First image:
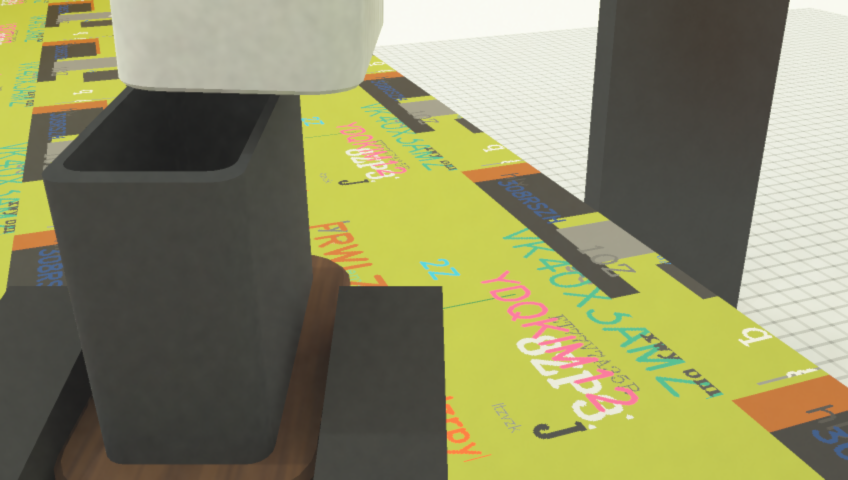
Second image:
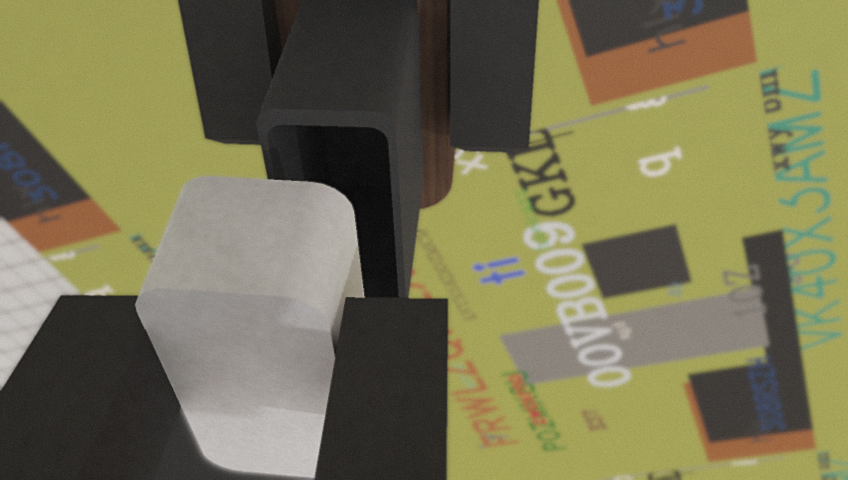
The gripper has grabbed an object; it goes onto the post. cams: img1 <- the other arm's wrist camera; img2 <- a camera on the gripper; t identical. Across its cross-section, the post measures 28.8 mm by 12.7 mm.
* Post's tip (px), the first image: [192, 104]
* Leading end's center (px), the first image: [275, 47]
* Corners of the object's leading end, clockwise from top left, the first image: [103, 90], [221, 15], [385, 19], [358, 97]
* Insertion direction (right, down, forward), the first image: [0.00, 0.88, 0.47]
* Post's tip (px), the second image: [338, 228]
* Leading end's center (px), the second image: [287, 287]
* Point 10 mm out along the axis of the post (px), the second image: [322, 302]
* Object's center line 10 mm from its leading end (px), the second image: [265, 370]
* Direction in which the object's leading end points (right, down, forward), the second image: [0.10, -0.75, 0.65]
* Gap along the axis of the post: 2.7 mm
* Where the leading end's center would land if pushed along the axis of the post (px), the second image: [292, 269]
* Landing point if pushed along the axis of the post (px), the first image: [277, 80]

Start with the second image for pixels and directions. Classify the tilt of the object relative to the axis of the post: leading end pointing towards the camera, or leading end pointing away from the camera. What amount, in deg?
Towards, 5.2 degrees

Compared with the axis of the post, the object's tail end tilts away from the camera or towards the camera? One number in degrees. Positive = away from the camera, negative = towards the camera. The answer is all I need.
5.2

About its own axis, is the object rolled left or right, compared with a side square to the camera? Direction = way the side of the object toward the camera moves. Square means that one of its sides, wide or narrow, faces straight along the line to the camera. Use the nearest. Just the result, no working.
Left

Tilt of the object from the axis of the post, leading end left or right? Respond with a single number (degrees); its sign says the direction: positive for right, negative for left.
0.0

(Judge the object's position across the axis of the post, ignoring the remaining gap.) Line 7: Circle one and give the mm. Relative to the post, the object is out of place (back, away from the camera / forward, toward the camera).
Back, away from the camera, 7.5 mm

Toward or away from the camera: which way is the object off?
Away from the camera

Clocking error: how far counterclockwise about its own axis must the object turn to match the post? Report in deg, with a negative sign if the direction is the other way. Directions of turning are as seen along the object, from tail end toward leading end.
0.7

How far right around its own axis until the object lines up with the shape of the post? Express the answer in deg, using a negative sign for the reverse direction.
-0.7
